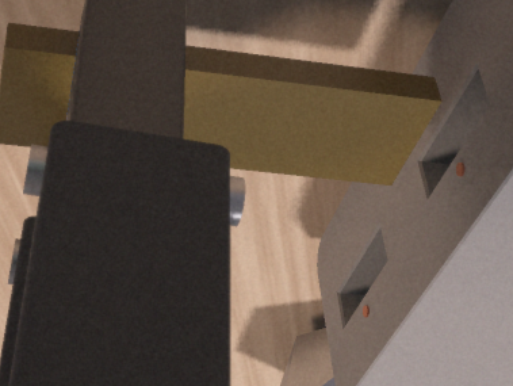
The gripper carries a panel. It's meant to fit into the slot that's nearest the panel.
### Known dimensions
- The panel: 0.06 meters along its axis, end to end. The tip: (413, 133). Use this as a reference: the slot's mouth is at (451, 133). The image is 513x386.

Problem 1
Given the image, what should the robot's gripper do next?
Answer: It's lined up and straight, so slide it straight in.
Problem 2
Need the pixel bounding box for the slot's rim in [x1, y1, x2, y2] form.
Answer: [418, 67, 488, 195]
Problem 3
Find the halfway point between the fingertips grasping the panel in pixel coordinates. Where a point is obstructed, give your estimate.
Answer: (115, 77)
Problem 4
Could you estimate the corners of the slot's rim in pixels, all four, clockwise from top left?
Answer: (476, 67), (488, 103), (427, 195), (418, 160)
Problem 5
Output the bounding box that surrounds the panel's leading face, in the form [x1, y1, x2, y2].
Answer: [386, 77, 443, 185]
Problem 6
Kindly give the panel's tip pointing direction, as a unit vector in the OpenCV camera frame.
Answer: [0.98, 0.12, 0.18]
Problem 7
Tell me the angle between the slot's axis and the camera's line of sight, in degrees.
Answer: 64
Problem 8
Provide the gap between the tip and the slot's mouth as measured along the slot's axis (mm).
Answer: 6.1
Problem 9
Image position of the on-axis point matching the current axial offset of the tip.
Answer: (412, 129)
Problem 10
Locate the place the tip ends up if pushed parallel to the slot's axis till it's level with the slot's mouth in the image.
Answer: (452, 137)
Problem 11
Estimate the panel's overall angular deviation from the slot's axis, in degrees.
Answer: 0
